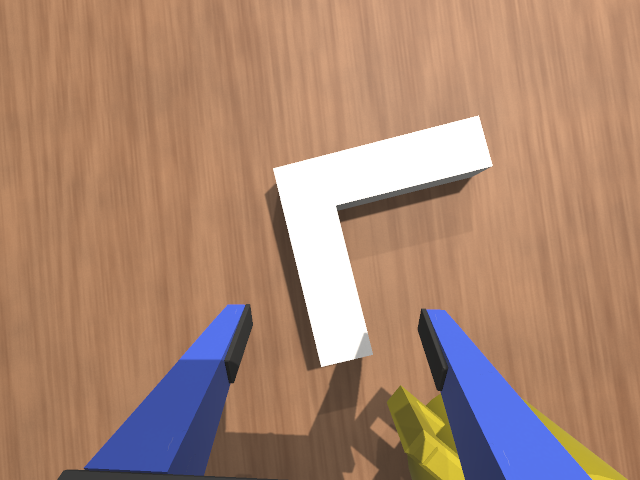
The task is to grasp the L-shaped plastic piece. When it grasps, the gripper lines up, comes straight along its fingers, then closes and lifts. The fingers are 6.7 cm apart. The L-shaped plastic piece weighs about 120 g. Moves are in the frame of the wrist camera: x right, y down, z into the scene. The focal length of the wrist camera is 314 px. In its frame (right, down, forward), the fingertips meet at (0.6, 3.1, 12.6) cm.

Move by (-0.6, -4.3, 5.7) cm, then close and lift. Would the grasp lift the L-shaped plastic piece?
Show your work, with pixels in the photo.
Open fingertips: (261, 217) and (376, 218)
Their height above the table: 1.3 cm
Way in: clear.
The fingers overlap it by 1.7 cm from their tips.
Width at the pads: 3.3 cm
Once gripped, the pads press on it about 10° from head-on.
Weight: about 120 g
Center of mass: (357, 218)
The pads can hold that.
Answer: Yes.

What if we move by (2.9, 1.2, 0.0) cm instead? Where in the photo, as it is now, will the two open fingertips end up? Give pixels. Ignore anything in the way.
(323, 342) and (491, 347)

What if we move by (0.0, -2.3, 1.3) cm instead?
(258, 255) and (409, 258)

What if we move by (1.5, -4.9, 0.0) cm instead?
(288, 193) and (456, 194)

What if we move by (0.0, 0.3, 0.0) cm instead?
(251, 322) and (418, 326)

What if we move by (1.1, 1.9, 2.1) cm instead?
(284, 343) and (428, 348)

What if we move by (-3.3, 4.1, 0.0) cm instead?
(171, 415) and (336, 422)

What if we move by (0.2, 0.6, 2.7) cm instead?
(268, 312) and (406, 316)
